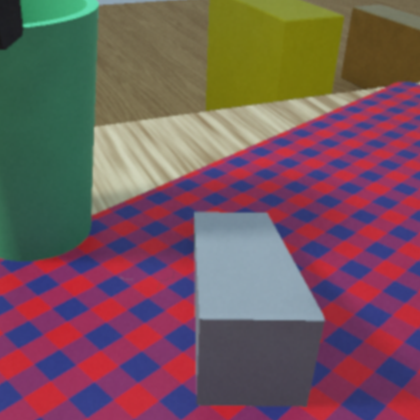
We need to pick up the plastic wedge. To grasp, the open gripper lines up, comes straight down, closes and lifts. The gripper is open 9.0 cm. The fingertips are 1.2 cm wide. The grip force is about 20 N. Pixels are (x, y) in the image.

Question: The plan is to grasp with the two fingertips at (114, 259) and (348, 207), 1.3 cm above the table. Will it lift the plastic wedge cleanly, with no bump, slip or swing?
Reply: No
